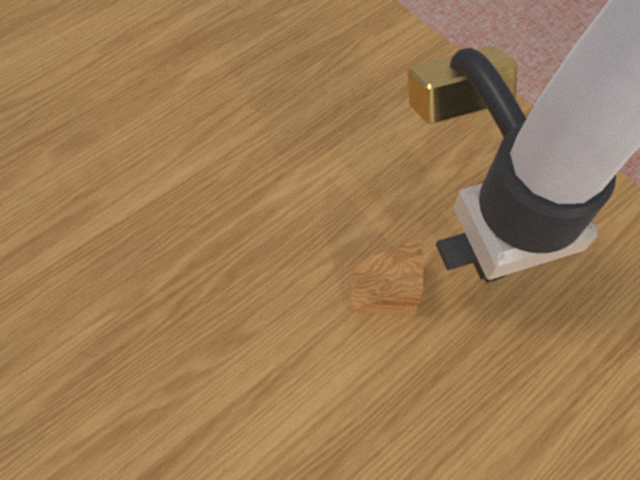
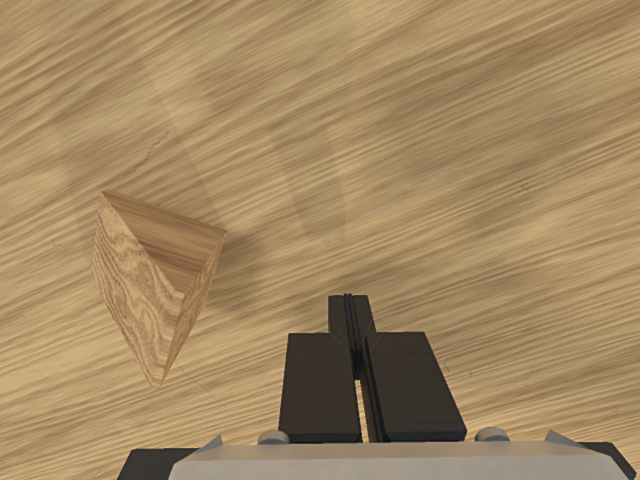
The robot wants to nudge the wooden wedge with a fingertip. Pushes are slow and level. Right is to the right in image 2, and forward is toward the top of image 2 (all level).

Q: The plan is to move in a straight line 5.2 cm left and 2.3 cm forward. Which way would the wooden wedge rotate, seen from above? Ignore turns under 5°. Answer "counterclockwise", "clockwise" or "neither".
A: counterclockwise
